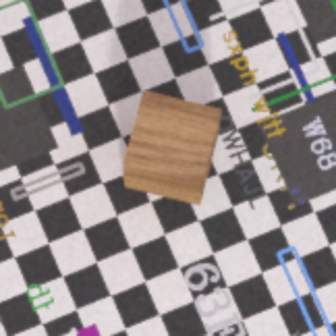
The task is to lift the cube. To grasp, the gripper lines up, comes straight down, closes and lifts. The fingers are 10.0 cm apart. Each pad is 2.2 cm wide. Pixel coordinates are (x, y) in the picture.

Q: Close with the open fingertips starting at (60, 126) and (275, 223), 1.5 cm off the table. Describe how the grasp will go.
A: It's held firmly, and lifts cleanly.
